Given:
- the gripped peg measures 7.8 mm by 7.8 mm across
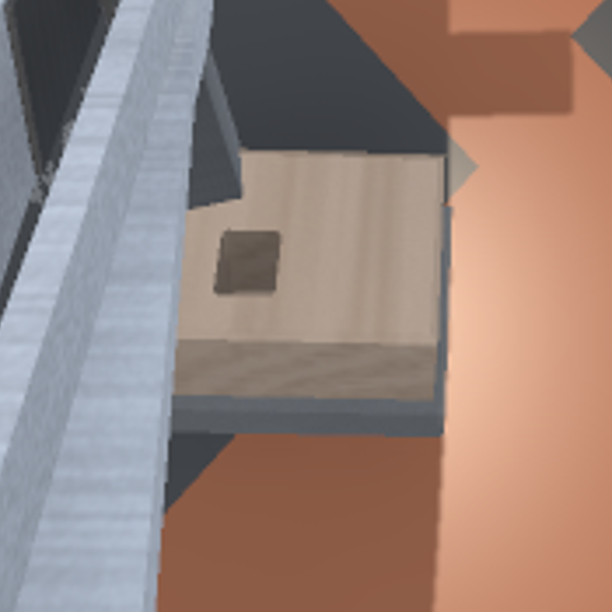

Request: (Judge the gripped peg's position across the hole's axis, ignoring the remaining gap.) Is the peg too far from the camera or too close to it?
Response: Too far from the camera, by 1.4 mm.

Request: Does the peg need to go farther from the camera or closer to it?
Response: Closer to the camera, by 1.4 mm.

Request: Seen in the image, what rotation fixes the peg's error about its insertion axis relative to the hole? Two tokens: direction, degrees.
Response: clockwise 12

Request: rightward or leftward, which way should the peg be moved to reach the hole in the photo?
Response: rightward

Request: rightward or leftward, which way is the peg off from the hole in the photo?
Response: leftward

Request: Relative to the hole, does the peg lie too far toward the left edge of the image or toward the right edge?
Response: It lies too far toward the left edge.

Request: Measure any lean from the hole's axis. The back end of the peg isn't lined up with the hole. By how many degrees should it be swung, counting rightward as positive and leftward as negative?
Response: +4°

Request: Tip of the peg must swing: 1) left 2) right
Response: 1
